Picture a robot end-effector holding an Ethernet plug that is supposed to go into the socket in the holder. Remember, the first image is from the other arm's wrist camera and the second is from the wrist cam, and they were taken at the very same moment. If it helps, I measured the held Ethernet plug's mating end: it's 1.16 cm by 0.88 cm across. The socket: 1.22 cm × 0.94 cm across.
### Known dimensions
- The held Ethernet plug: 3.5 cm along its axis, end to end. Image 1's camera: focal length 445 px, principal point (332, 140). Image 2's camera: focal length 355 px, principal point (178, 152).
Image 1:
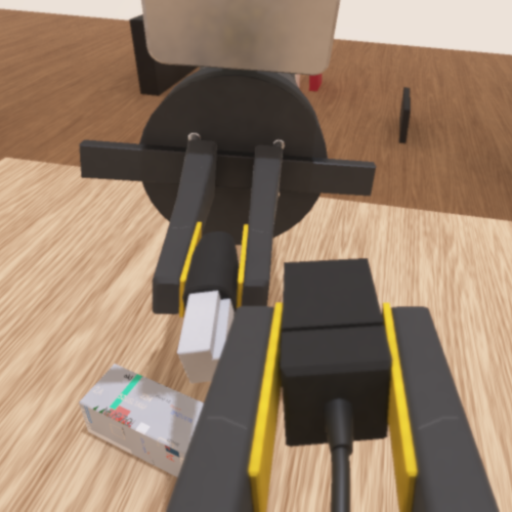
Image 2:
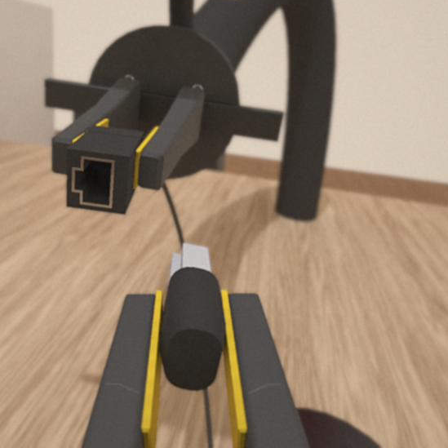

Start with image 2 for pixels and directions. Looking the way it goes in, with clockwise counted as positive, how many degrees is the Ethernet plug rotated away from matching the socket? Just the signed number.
+4
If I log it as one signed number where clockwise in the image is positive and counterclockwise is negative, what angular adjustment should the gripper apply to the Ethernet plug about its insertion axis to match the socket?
-4°
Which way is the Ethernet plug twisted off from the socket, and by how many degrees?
Clockwise, 4°
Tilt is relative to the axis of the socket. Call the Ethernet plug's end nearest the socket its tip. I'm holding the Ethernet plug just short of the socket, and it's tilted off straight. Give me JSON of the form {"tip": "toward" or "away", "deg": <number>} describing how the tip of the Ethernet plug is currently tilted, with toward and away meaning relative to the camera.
{"tip": "away", "deg": 10}
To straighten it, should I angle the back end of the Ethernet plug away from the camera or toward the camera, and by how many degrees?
Away from the camera, 10 degrees
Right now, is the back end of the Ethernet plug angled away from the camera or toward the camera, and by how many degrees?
Toward the camera, 10 degrees
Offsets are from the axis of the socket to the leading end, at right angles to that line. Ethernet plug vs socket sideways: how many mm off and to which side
29.8 mm, right
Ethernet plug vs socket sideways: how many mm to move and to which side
29.8 mm, left
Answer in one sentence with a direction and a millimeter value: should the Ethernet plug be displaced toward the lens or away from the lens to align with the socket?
It should be displaced 14.7 mm toward the lens.
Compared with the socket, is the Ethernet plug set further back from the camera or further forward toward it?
Further back
